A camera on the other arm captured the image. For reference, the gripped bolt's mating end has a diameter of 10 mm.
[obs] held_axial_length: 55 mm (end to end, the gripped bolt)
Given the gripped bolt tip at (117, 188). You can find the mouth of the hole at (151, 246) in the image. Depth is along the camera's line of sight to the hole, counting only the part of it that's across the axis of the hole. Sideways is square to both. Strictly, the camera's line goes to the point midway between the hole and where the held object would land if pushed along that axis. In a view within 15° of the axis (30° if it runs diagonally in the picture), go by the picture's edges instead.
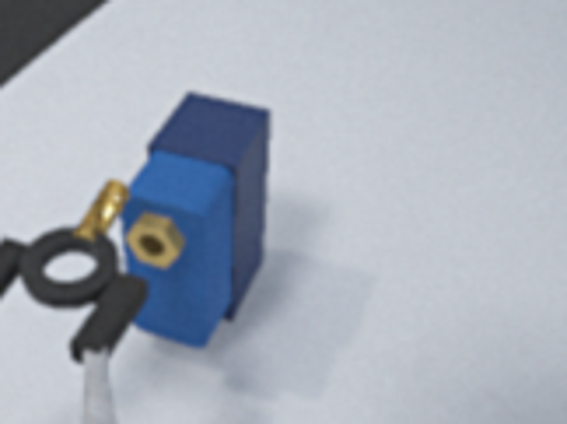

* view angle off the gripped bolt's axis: 46.0°
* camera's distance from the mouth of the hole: 29.5 cm
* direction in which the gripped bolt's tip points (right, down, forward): [0.33, -0.70, 0.63]
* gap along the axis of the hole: 5 mm
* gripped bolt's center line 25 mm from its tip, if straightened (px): (82, 235)
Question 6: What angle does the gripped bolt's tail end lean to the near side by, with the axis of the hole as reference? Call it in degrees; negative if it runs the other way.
+2.3
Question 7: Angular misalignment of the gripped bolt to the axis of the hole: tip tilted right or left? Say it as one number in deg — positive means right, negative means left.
-4.0
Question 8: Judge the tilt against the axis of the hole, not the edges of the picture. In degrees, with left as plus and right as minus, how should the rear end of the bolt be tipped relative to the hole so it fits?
+4.0°
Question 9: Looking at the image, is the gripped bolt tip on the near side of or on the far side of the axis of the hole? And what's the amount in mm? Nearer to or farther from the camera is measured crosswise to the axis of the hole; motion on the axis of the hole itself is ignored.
21 mm to the near side
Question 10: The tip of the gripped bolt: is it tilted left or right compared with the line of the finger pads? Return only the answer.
left
